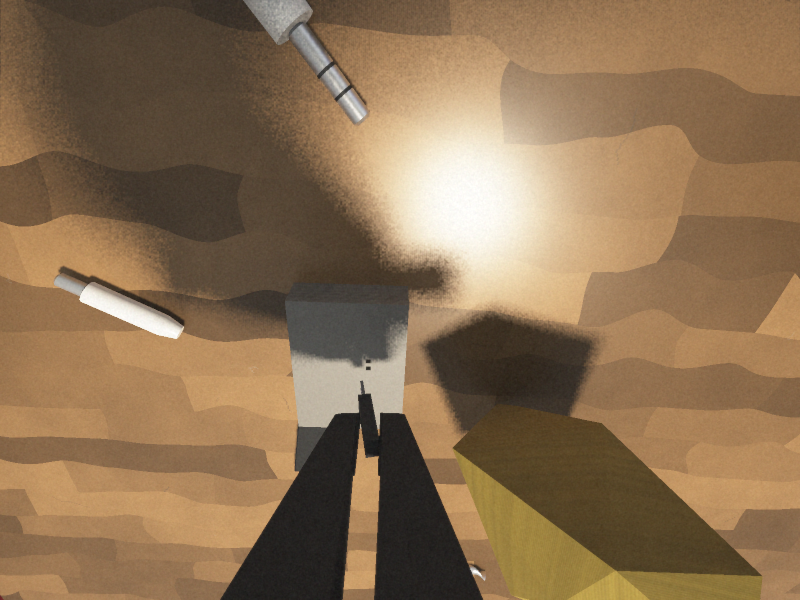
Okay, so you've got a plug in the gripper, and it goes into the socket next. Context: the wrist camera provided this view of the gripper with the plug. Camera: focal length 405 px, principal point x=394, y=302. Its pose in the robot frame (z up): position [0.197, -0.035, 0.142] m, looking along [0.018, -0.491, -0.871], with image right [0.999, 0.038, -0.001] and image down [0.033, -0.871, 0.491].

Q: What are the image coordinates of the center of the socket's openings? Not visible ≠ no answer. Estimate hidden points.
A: x=368, y=365
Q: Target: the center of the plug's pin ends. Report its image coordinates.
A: x=361, y=385
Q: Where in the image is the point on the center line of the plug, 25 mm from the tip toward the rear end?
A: x=370, y=436
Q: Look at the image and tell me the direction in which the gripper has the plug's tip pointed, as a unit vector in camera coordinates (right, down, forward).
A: [-0.18, -0.49, 0.85]
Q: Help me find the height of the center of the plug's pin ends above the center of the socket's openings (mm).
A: 10 mm
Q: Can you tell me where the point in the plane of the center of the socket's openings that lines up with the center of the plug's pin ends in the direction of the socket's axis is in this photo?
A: x=363, y=367
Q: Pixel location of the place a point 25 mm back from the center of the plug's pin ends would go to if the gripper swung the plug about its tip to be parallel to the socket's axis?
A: x=356, y=437
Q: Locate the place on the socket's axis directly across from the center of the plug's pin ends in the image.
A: x=366, y=382
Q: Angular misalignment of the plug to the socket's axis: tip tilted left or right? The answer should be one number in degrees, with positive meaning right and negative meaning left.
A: -11
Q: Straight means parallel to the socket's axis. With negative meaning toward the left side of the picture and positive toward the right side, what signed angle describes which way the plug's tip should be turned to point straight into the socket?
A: +11°
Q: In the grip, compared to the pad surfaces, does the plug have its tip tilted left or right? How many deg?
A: left, 10 degrees
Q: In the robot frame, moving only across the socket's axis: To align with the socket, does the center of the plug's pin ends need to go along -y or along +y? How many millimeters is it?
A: +y, 2 mm
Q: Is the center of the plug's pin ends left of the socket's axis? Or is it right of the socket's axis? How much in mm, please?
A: left, 2 mm
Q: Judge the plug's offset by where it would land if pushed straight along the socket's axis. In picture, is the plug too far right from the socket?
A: No
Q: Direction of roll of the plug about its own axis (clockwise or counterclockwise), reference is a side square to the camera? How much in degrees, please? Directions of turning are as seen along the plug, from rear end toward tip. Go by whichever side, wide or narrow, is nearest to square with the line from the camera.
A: clockwise, 5 degrees
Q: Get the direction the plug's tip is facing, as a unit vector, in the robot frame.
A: [-0.18, 0.00, -0.98]
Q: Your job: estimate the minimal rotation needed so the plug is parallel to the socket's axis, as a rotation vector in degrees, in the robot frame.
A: [0, -11, 0]
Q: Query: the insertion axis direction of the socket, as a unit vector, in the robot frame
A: [0.00, 0.00, -1.00]
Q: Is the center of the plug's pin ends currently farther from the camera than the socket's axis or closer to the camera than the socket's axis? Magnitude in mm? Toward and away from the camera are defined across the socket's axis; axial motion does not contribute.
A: farther, 2 mm
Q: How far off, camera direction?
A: 2 mm too far from the camera.
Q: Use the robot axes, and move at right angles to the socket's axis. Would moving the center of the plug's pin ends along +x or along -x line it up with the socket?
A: +x
